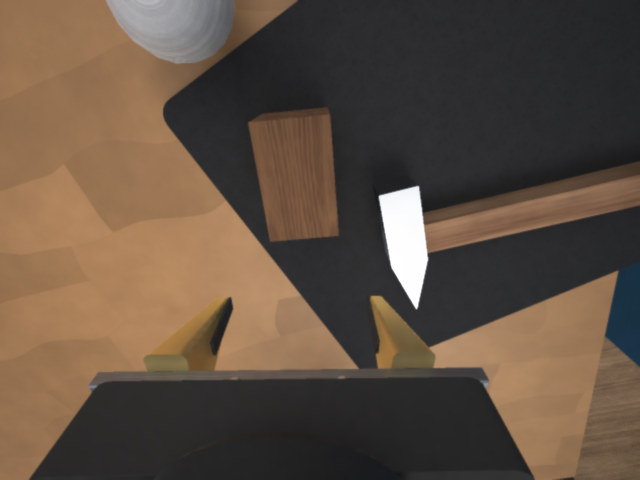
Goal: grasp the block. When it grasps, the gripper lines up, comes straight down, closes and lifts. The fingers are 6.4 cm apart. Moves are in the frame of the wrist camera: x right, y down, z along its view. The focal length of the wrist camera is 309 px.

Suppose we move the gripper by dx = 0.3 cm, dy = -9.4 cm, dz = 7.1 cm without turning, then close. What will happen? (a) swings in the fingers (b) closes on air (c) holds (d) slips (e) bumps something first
e

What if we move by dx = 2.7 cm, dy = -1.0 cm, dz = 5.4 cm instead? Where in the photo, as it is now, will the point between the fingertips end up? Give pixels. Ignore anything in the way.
[346, 270]

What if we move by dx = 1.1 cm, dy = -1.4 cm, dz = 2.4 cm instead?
[321, 268]

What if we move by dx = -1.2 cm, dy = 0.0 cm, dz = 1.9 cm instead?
[279, 294]

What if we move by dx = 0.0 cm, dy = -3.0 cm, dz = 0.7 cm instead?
[300, 238]

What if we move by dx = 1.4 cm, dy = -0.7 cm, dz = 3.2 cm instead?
[326, 279]

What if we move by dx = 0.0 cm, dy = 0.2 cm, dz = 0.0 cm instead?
[299, 307]

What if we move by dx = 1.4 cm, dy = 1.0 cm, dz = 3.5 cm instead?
[326, 306]

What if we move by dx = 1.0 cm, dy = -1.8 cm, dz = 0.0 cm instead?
[321, 264]
